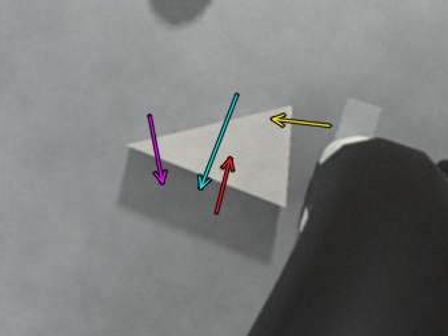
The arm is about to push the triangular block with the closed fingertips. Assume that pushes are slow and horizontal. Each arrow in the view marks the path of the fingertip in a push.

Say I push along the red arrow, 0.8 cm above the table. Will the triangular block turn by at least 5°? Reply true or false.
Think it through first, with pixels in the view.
The push goes from (216, 212) to (230, 158).
In the view, it goes mostly up.
The center of mass is at (233, 153).
The push's line passes through the center of mass.
Pushing up, through the center of mass, slides it with almost no turn.
Answer: false
